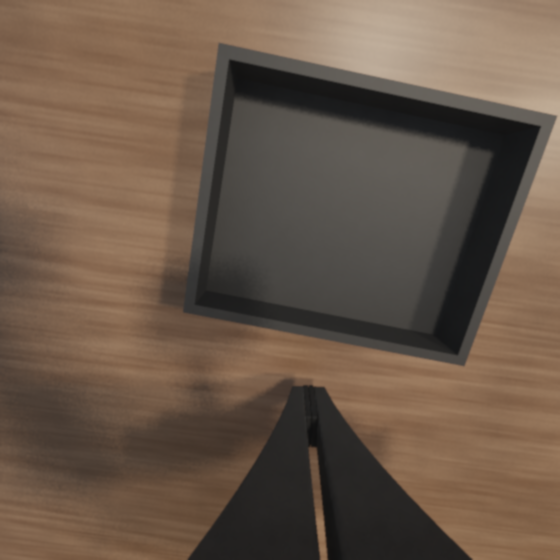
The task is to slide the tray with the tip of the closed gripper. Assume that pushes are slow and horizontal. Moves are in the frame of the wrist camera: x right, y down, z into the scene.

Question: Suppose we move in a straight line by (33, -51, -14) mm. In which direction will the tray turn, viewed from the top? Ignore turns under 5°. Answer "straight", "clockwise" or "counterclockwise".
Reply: counterclockwise

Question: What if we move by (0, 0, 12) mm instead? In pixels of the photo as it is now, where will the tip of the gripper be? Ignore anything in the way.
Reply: (305, 389)

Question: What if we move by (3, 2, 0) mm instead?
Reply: (314, 403)

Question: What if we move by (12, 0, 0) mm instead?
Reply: (335, 398)

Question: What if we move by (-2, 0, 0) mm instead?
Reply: (303, 398)
